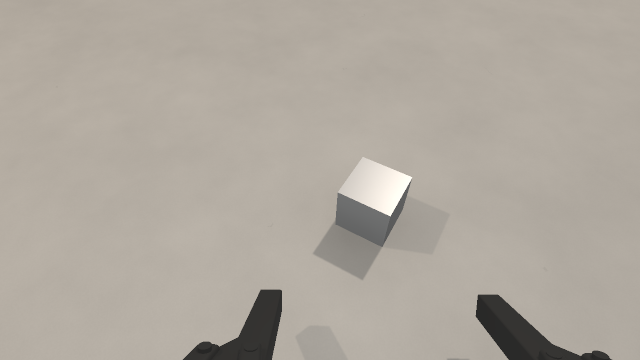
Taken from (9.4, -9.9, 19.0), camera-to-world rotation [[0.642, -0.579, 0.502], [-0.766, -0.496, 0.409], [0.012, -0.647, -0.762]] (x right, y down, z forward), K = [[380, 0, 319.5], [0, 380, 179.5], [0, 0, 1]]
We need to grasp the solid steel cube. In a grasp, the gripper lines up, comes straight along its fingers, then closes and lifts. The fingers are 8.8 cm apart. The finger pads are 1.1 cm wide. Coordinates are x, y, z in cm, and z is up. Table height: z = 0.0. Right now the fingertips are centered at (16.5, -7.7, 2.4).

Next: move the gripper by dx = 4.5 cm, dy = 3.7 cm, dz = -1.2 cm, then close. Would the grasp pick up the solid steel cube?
Yes.

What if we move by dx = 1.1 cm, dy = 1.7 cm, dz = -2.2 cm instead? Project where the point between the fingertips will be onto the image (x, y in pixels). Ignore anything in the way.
(359, 285)
